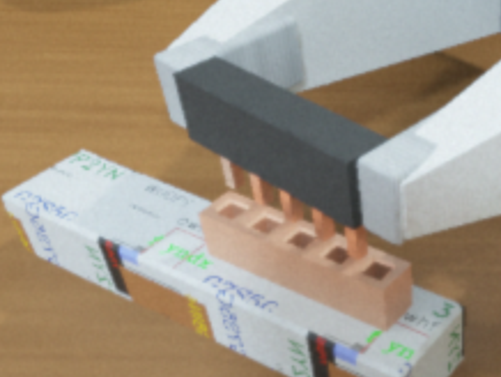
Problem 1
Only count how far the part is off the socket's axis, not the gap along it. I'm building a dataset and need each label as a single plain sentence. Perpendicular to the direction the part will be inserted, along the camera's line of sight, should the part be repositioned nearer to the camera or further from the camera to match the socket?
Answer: It should be repositioned nearer to the camera.

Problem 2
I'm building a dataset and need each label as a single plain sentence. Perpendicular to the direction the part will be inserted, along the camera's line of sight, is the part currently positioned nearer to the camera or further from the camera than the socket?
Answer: It is positioned further from the camera.

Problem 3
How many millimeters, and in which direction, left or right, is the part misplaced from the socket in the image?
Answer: 0.7 mm, left

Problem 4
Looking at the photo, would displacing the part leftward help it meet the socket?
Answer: No

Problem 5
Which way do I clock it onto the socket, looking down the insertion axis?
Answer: Counterclockwise

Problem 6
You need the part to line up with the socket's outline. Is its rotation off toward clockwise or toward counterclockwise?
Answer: It's off toward clockwise.

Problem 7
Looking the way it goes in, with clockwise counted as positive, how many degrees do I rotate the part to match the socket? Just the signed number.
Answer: -9
